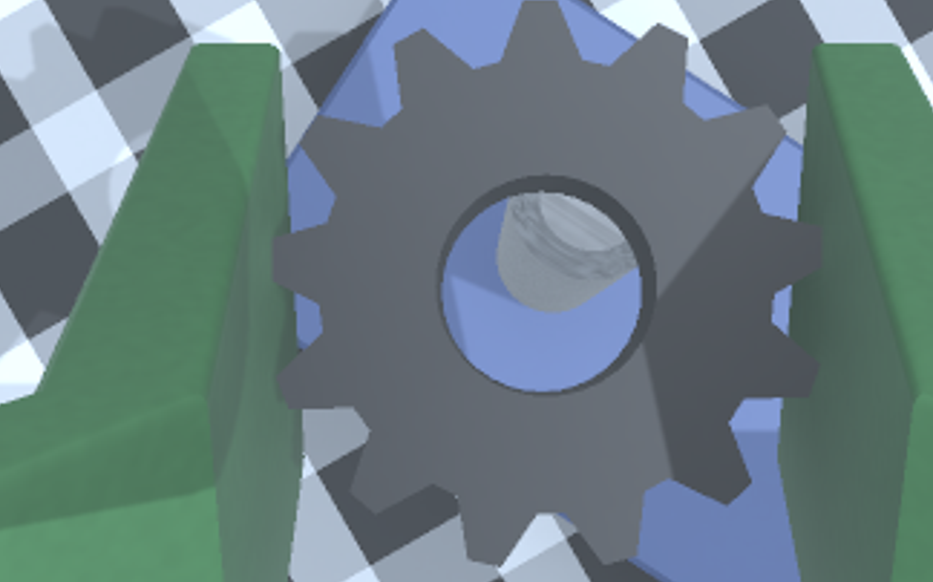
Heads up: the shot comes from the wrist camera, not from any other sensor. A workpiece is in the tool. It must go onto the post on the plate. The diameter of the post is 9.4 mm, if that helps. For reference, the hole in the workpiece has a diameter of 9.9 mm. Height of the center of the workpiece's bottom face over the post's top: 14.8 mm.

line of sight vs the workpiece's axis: 2 degrees

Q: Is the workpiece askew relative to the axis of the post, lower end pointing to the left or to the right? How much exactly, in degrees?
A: right, 1 degree
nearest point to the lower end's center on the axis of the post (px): (611, 170)

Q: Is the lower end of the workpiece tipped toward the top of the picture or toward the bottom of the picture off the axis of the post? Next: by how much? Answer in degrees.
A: up, 1 degree

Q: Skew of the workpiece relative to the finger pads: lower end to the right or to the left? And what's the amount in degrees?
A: 0 degrees
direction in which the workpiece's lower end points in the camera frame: [0.00, -0.01, 1.00]
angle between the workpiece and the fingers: 32 degrees
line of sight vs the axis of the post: 6 degrees
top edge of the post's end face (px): (594, 141)

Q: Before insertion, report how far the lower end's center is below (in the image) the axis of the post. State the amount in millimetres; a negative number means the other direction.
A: 6

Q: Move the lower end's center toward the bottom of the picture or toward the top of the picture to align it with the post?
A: up
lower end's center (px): (541, 291)
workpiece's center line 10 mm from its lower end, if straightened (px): (549, 282)
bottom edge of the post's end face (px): (594, 250)
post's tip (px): (594, 196)
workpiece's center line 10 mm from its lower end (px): (545, 286)
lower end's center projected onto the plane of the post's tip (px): (532, 303)
